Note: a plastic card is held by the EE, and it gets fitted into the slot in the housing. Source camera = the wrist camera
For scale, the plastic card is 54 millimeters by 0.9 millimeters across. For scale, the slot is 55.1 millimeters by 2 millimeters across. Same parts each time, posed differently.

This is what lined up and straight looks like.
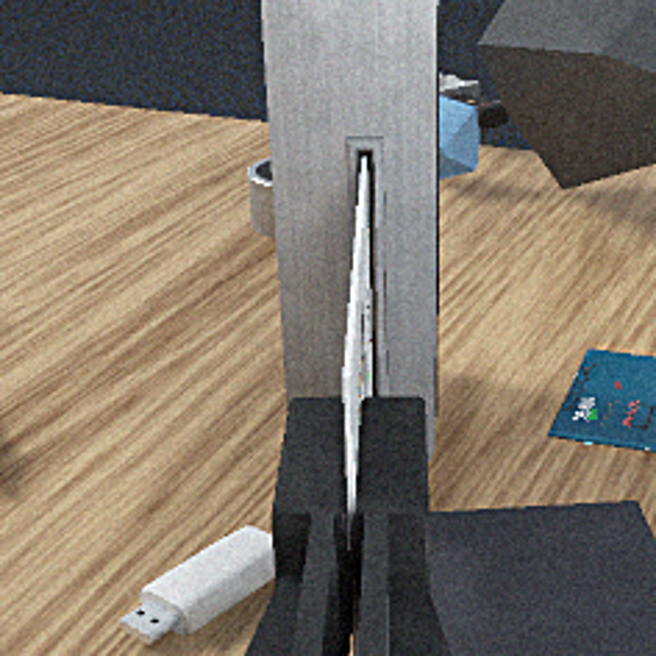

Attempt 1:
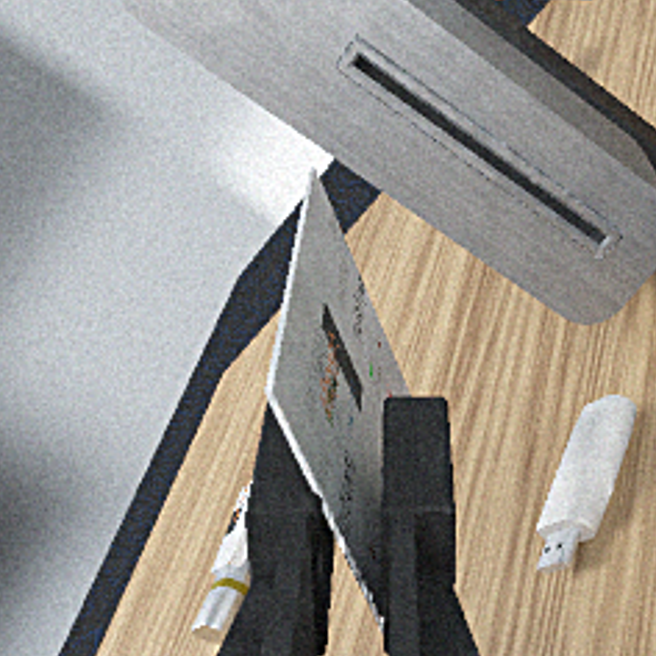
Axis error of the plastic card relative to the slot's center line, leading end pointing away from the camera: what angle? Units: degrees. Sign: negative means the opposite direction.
0
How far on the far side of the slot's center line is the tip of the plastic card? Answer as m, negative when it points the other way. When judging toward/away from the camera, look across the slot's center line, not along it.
0.025
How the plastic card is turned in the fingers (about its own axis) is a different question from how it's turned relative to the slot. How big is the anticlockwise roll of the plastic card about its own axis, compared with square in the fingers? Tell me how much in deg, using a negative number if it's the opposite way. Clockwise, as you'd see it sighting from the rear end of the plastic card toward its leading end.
20

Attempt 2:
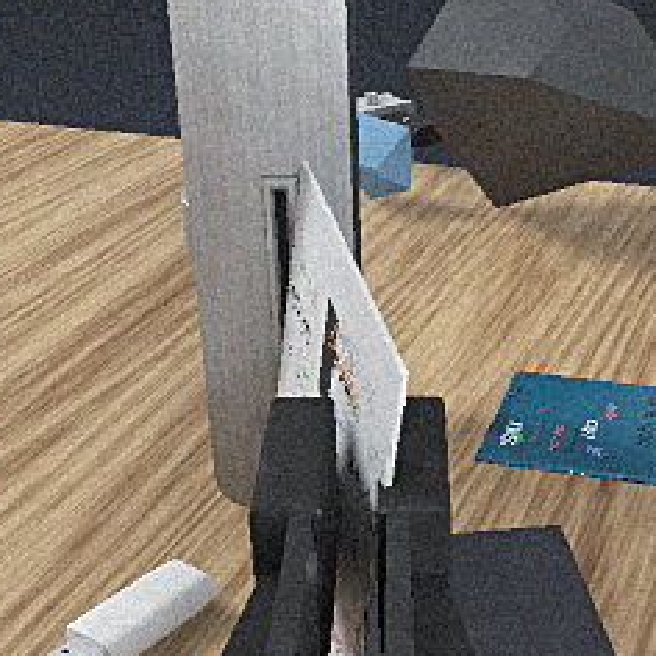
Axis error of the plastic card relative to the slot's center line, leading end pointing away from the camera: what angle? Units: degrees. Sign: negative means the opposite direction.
1
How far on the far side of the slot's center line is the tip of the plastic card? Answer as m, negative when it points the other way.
-0.006
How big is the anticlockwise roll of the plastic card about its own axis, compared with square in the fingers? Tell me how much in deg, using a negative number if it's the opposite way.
-9

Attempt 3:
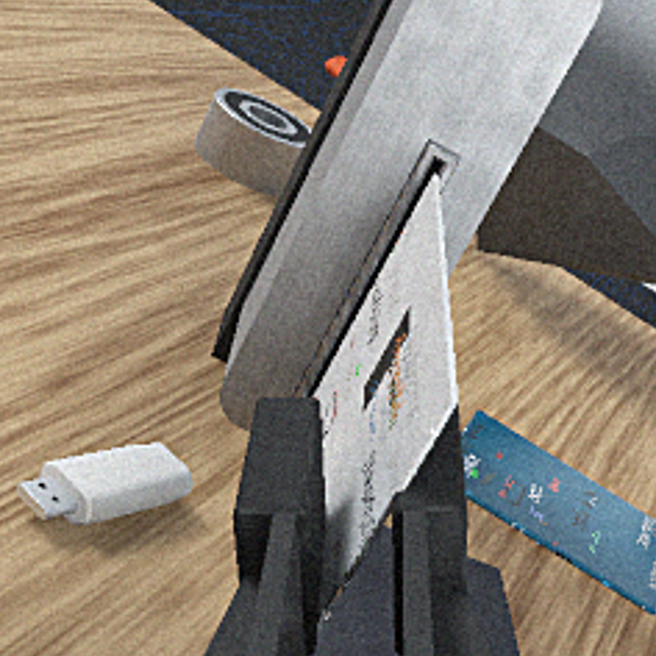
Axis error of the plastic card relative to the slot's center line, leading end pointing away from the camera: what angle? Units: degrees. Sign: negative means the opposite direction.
0
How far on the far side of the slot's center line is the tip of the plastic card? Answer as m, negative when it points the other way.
0.000
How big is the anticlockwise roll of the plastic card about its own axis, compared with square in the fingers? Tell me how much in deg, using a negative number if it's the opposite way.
-28

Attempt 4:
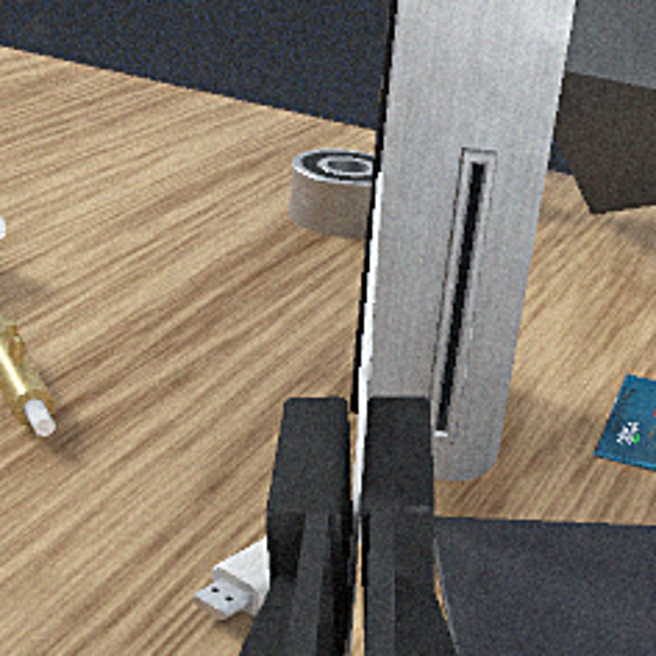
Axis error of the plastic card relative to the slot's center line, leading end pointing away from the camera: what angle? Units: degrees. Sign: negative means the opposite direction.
3
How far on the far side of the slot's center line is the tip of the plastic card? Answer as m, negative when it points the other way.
-0.001
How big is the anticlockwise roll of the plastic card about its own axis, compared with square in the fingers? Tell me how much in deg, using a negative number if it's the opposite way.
-5

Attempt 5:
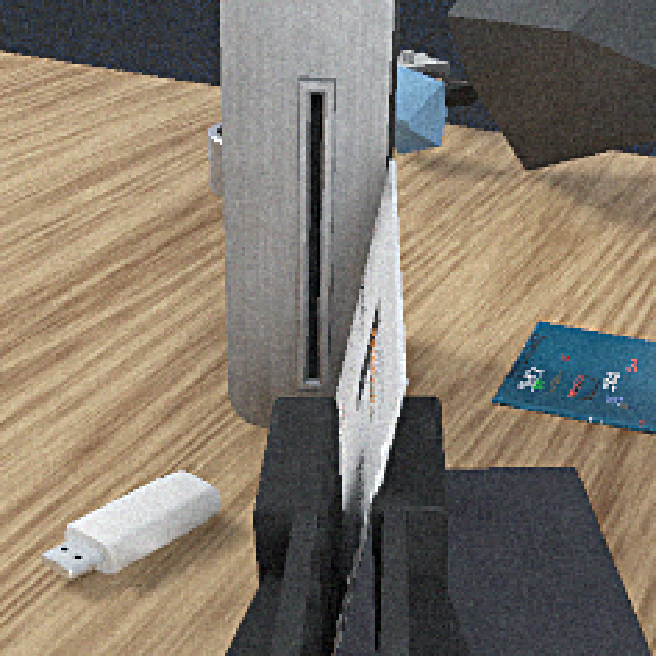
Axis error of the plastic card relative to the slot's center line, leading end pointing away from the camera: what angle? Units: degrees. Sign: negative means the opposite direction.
0
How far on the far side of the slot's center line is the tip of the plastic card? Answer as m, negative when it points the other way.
0.008
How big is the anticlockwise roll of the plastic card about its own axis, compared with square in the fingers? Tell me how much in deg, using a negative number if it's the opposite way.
-14

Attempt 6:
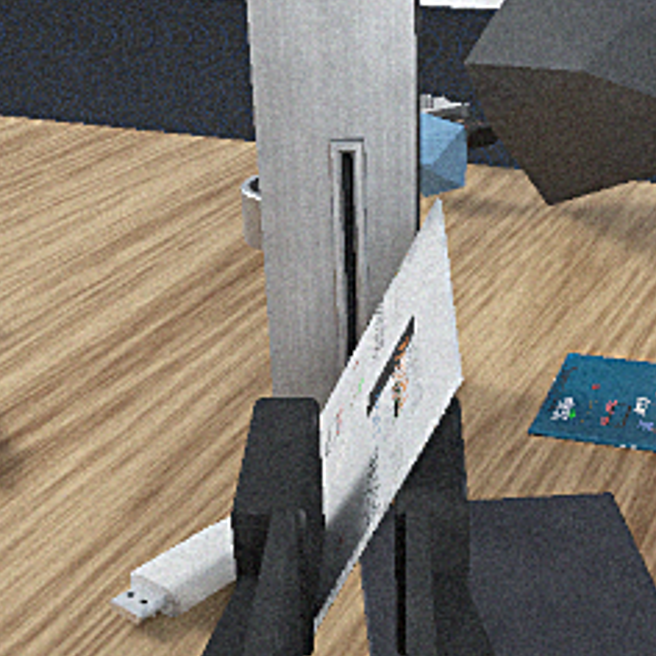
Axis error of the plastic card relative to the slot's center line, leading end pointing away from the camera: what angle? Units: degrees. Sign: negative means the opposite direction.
3
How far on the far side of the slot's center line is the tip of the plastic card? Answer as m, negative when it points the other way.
0.002
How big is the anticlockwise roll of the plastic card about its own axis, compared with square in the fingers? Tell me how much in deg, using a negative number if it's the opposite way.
-28

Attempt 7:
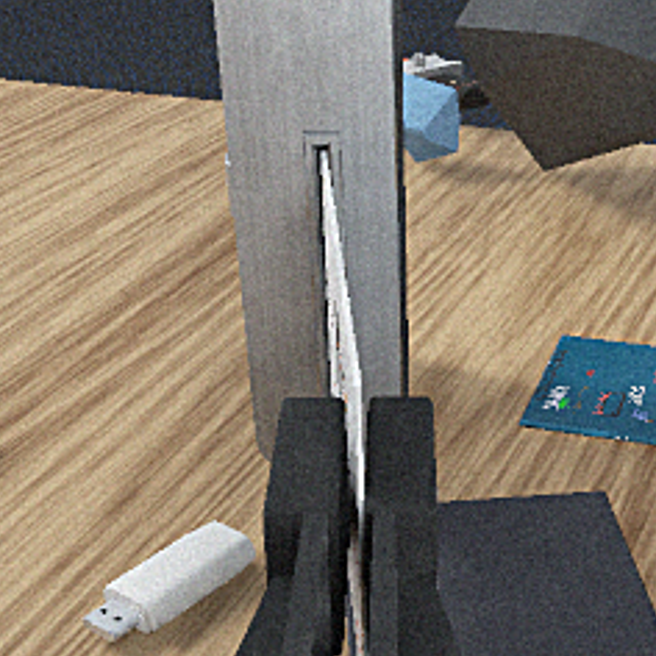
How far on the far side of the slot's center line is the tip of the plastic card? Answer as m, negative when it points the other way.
0.000
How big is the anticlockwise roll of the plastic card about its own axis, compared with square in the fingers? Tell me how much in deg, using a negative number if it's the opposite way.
0
